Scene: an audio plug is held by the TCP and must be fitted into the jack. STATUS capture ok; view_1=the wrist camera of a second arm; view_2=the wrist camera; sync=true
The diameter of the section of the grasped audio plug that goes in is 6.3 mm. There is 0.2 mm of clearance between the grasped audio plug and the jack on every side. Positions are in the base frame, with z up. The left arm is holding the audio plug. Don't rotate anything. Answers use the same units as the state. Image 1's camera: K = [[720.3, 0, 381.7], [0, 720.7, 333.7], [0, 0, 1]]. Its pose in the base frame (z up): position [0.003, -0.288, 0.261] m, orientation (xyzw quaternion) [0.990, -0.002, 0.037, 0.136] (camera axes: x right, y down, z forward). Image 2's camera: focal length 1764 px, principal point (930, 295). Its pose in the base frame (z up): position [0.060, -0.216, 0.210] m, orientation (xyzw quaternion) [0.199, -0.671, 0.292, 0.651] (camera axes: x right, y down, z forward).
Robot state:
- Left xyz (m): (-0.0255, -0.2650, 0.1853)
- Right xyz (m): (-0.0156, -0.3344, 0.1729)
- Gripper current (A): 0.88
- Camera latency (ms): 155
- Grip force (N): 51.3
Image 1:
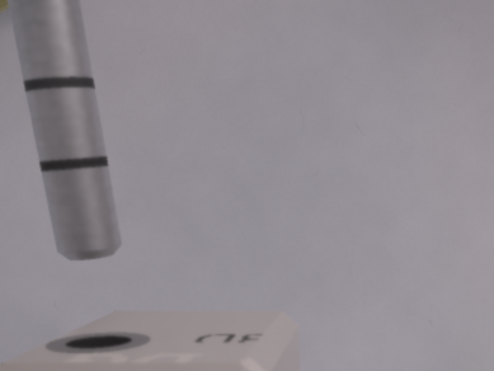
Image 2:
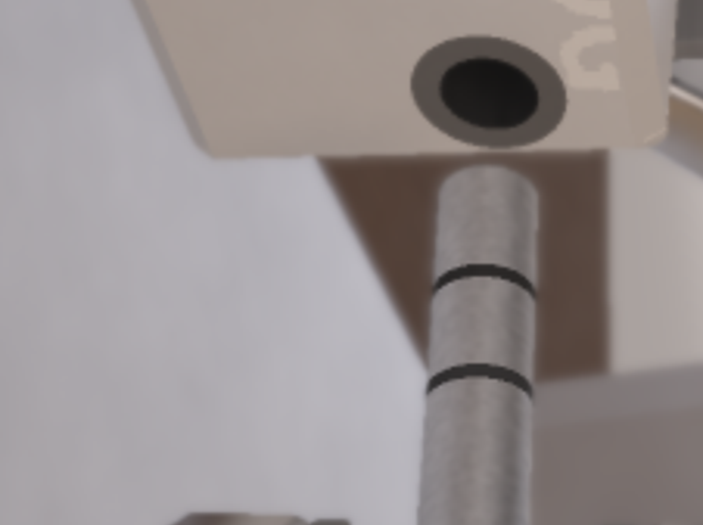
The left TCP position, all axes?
(-0.0255, -0.2650, 0.1853)

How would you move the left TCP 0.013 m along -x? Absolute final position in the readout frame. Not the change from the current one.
(-0.0385, -0.2650, 0.1853)

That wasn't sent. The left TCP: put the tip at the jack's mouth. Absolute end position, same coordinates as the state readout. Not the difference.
(-0.0258, -0.2745, 0.1848)

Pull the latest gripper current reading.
0.88 A
